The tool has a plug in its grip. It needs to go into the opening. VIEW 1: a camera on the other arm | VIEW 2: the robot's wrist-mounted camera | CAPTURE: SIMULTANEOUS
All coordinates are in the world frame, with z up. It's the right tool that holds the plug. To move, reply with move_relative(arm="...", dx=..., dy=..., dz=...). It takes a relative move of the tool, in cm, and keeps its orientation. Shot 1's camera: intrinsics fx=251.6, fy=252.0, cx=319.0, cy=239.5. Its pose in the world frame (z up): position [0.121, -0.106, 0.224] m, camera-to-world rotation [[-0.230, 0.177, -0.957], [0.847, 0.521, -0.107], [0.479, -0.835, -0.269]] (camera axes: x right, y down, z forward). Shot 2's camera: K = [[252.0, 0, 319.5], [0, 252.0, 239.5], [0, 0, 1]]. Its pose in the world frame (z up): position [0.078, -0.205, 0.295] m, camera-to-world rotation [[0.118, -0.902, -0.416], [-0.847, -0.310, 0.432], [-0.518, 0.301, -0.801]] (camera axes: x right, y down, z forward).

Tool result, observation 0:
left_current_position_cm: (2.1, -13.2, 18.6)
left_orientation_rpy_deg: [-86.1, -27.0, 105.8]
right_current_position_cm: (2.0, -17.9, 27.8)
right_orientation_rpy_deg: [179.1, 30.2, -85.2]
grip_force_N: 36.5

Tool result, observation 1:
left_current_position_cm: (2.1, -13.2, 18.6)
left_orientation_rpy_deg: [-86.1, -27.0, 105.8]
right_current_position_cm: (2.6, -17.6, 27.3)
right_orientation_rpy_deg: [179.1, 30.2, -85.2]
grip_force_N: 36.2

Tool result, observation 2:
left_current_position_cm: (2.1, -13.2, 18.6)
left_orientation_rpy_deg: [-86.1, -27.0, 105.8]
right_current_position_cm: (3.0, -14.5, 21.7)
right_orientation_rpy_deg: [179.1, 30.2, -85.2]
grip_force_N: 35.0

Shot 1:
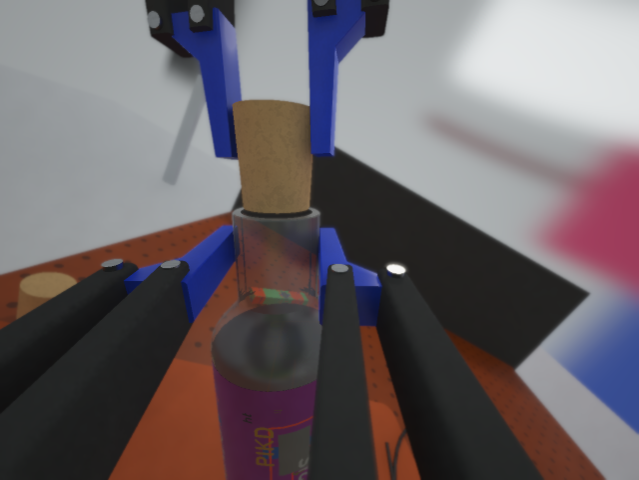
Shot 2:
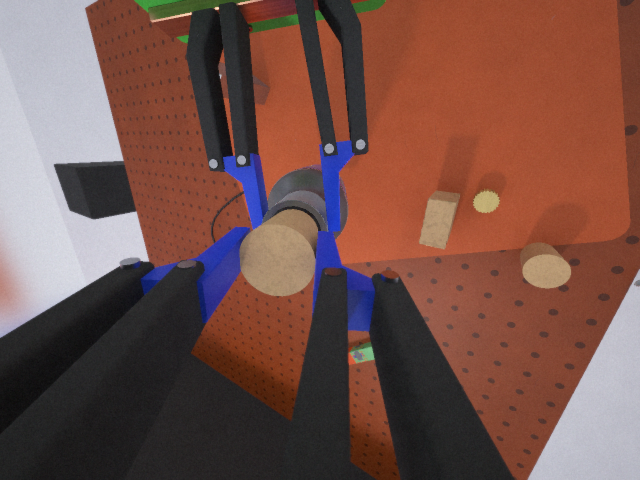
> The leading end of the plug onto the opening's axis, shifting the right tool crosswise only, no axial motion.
move_relative(arm="right", dx=0.0, dy=0.0, dz=0.0)

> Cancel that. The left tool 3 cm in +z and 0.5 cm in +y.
move_relative(arm="left", dx=0.0, dy=0.5, dz=3.0)
